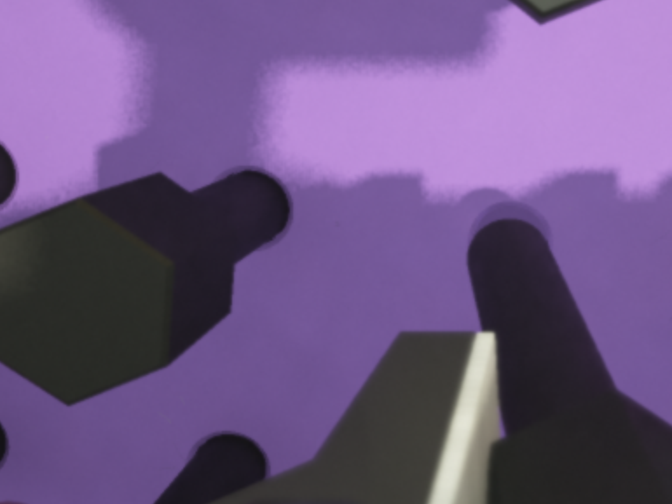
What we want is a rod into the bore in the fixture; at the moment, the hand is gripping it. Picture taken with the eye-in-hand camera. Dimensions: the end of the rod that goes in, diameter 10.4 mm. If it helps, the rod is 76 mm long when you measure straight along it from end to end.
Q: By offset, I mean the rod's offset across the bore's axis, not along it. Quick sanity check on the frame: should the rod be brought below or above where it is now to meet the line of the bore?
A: Below
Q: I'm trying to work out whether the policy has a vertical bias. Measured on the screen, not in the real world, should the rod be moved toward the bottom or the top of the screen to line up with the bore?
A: Bottom
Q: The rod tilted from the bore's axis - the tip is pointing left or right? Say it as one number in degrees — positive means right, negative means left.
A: -8
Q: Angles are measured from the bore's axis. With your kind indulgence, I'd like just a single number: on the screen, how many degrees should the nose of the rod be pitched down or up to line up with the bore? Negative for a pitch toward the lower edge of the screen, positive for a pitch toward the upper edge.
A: -8°
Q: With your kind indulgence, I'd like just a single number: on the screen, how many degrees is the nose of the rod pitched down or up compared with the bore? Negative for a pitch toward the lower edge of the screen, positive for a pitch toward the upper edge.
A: +8°
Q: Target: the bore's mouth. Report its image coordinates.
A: (510, 243)
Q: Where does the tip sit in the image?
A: (508, 258)
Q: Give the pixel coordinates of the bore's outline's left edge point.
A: (473, 243)
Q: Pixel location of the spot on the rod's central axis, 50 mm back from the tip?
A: (579, 464)
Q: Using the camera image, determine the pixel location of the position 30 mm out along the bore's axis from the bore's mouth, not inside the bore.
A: (505, 289)
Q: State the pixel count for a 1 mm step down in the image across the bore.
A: 6.8
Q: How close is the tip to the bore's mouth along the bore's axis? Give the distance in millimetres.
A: Can't tell exactly when looking along the axis: roughly 11 to 27 mm. A side view would settle it.
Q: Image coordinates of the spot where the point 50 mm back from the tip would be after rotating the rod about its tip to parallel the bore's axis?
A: (493, 387)
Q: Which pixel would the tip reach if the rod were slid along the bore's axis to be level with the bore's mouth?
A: (511, 229)
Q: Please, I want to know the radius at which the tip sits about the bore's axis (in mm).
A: 2.0 mm
